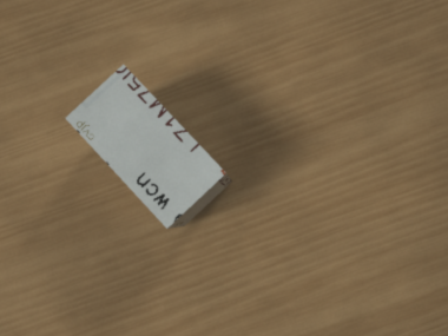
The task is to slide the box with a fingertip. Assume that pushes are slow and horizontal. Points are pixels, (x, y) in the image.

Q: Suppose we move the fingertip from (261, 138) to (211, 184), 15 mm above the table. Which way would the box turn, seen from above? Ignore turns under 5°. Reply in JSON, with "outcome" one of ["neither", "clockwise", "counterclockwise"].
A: {"outcome": "clockwise"}
